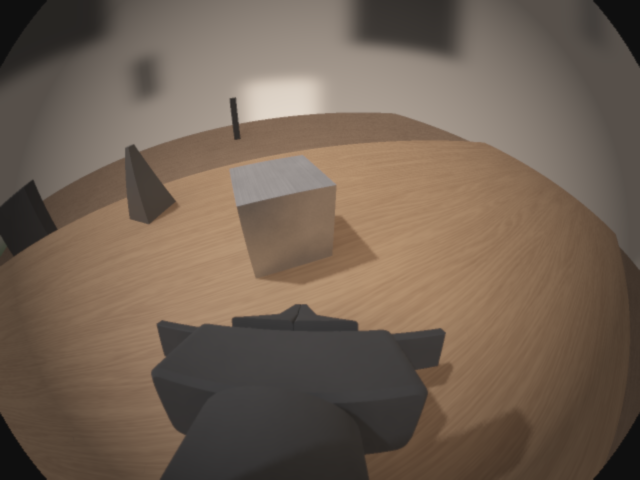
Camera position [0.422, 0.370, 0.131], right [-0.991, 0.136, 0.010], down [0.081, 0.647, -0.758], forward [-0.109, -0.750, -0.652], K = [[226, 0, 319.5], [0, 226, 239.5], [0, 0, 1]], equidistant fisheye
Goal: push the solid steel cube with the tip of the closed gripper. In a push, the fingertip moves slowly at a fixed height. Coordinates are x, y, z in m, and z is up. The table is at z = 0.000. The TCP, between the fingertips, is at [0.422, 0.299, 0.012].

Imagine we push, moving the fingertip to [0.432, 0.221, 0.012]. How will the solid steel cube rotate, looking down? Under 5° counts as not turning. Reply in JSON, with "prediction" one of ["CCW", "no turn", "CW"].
{"prediction": "no turn"}

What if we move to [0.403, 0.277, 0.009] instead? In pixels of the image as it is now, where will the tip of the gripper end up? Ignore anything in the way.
[327, 285]

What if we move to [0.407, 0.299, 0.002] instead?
[325, 320]
